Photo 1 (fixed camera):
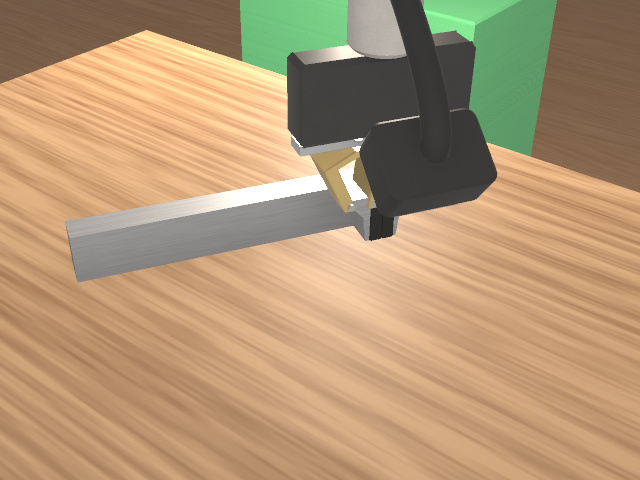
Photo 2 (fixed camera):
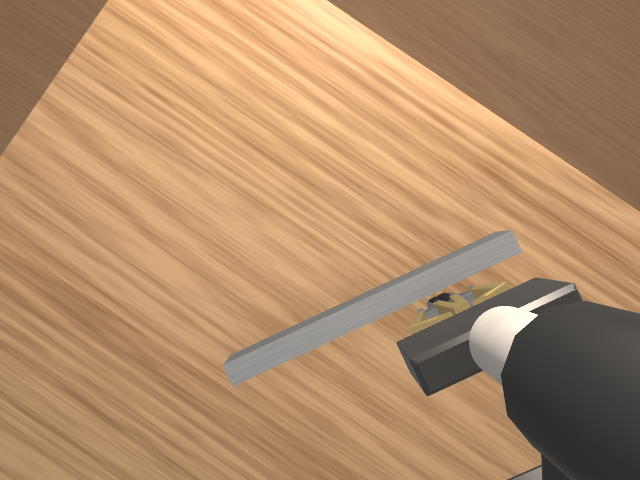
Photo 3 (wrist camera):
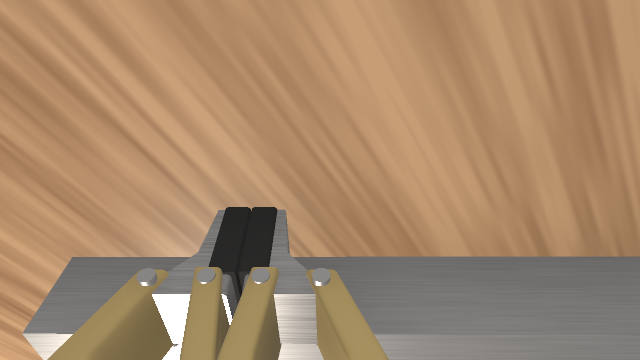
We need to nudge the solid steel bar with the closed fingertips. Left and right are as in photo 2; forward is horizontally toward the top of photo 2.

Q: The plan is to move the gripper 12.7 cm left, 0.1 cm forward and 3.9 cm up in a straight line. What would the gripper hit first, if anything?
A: The solid steel bar
